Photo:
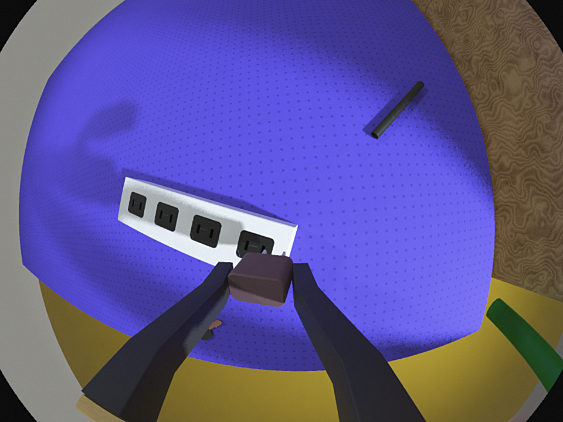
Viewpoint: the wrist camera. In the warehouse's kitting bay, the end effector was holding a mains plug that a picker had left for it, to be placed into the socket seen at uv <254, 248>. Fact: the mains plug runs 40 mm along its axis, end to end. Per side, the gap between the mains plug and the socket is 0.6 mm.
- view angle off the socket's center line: 17.9 degrees

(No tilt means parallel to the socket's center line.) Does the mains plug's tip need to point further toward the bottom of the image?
Yes
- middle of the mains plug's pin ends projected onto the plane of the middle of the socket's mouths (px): [278, 250]

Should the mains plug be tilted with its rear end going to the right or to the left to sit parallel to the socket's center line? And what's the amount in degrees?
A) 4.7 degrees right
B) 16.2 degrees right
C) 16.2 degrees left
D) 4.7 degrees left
A

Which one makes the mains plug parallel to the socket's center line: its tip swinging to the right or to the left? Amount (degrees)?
left, 4.7 degrees
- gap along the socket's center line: 15.2 mm

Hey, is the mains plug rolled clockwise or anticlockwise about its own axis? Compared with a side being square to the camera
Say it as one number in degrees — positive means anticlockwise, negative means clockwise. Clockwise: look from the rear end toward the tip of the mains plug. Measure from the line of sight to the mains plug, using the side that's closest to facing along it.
25.4

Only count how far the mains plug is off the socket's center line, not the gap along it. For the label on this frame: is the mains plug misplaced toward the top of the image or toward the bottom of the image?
Bottom
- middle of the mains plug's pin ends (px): [274, 254]
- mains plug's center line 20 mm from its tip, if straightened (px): [269, 261]

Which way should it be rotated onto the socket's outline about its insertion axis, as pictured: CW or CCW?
CW

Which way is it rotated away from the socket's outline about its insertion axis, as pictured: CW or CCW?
CCW
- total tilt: 16.7 degrees
